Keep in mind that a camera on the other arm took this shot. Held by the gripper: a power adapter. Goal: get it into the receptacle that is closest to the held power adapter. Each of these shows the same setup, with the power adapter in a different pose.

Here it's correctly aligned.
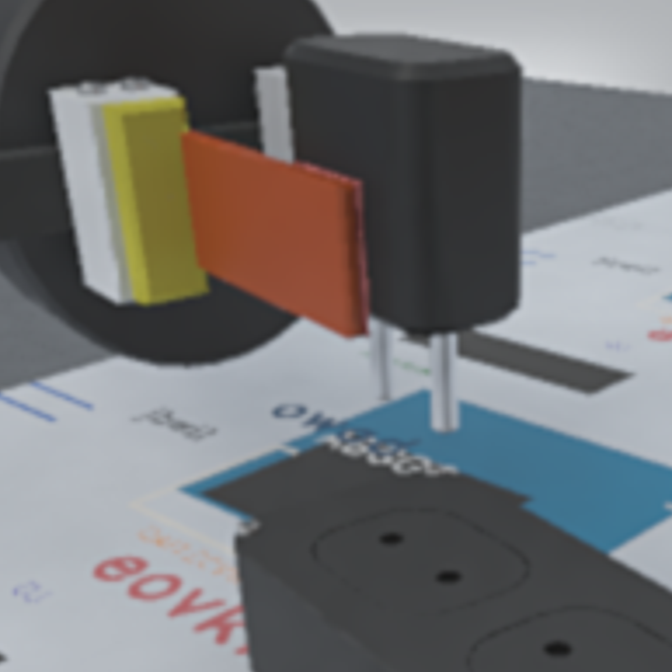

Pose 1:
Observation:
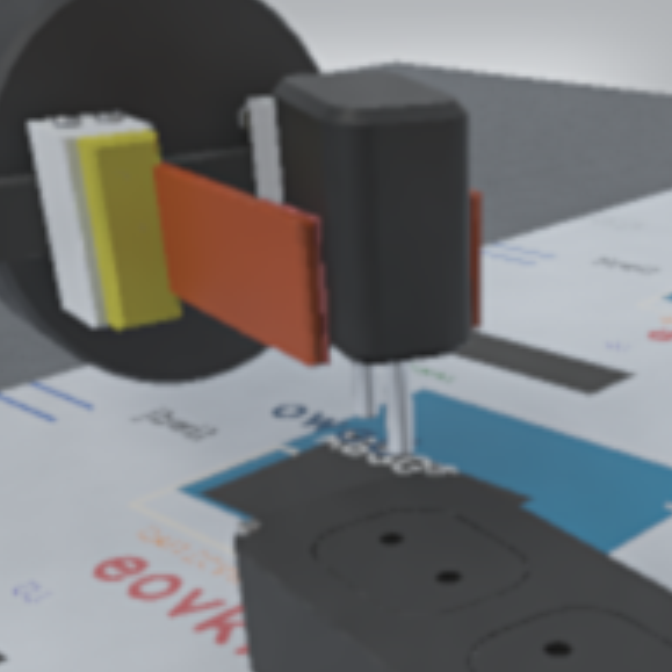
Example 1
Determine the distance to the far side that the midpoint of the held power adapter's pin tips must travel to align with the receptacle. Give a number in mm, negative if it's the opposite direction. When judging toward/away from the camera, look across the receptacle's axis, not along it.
-7
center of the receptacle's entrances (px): x=419, y=557
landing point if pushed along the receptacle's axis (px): x=389, y=541

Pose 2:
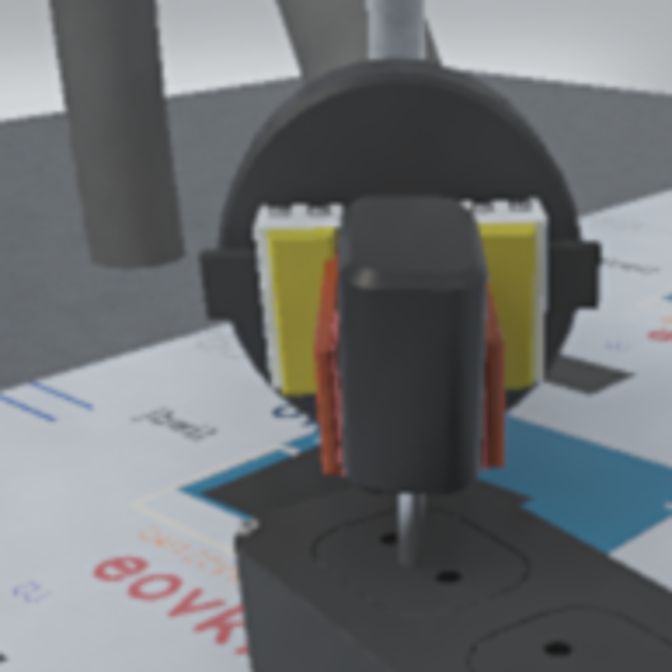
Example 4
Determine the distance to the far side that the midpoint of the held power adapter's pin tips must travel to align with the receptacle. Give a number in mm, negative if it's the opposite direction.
-5
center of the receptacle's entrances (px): x=419, y=557
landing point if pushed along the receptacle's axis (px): x=410, y=545

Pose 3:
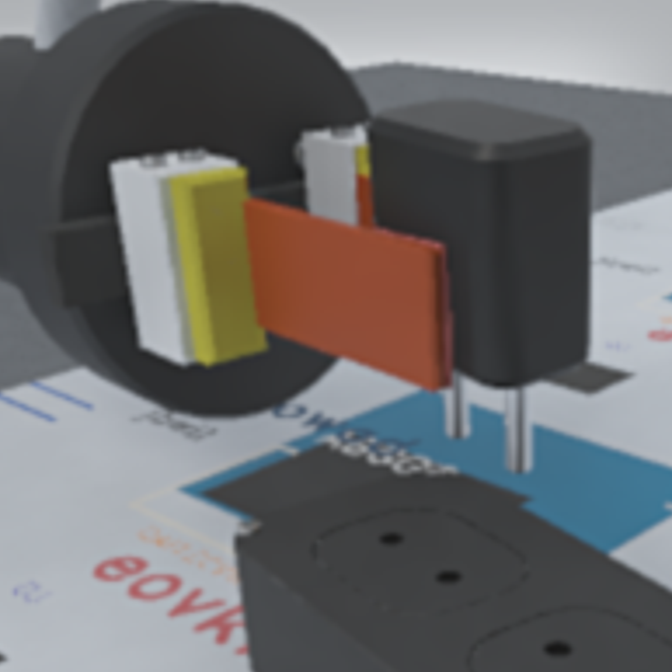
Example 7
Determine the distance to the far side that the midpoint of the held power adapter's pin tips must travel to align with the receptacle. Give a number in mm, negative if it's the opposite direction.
-8
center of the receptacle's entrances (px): x=419, y=557
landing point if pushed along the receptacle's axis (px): x=488, y=536

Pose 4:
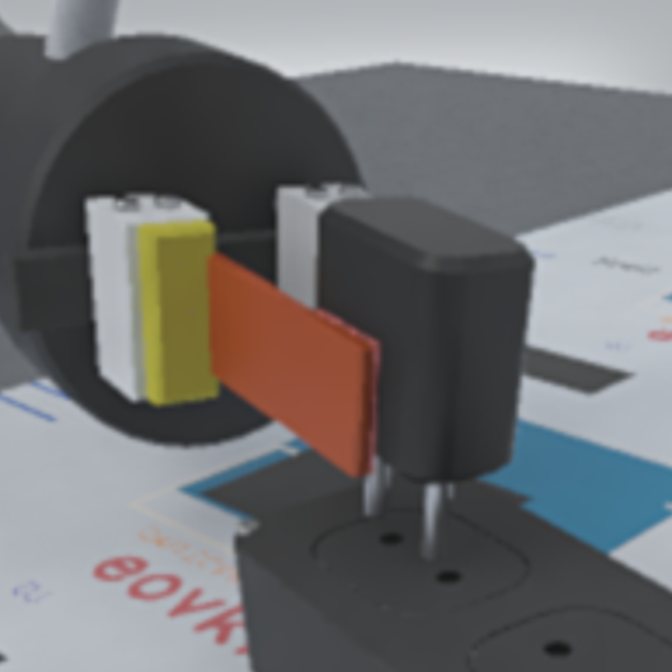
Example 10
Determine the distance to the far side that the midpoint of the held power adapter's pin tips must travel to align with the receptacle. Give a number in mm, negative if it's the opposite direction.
-5
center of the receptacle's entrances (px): x=419, y=557
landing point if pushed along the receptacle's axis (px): x=404, y=546

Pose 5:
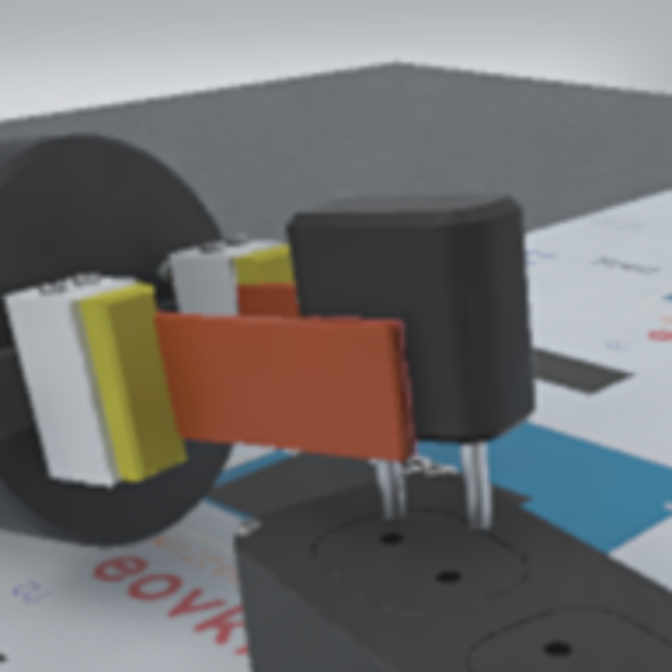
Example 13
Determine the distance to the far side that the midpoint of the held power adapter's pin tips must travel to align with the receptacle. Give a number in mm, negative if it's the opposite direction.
-6
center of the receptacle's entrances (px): x=419, y=557
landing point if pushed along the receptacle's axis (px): x=437, y=541

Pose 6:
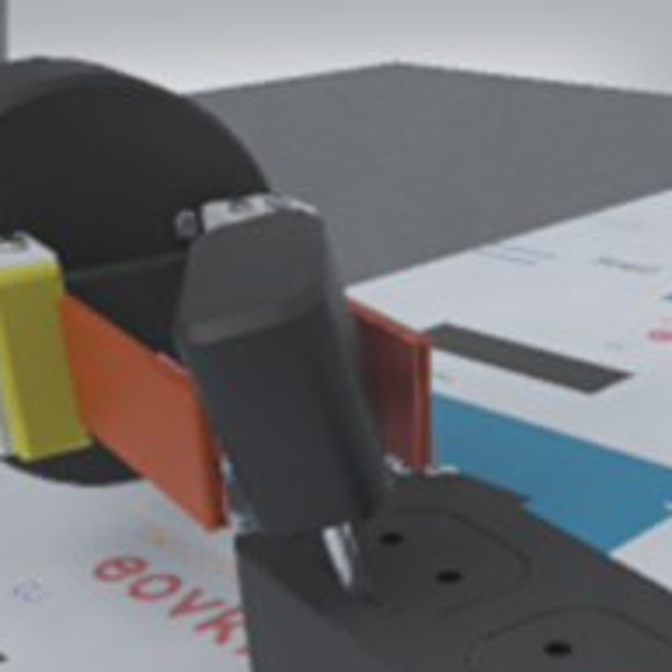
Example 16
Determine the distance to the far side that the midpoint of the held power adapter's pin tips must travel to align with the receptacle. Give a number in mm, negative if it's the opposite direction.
+6
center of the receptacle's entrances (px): x=419, y=557
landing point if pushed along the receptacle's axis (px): x=357, y=575

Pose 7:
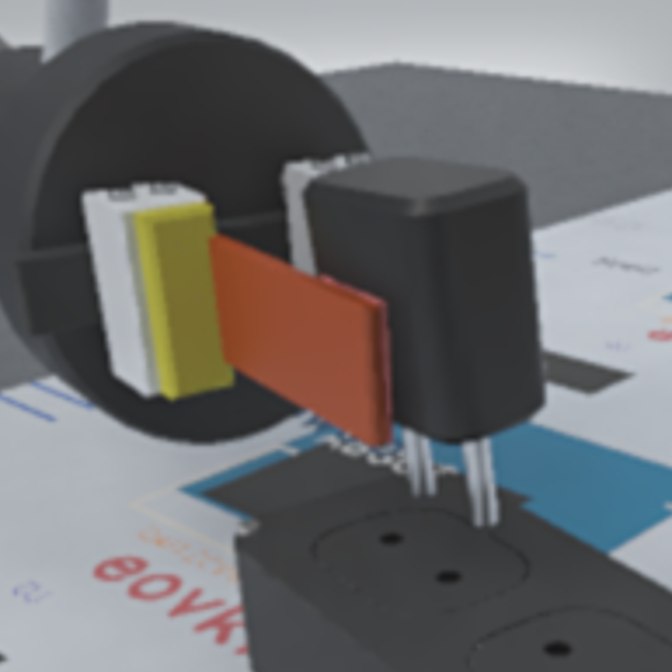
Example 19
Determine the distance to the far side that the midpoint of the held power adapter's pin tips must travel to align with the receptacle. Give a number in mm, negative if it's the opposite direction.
+2
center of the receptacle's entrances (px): x=419, y=557
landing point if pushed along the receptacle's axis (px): x=454, y=561
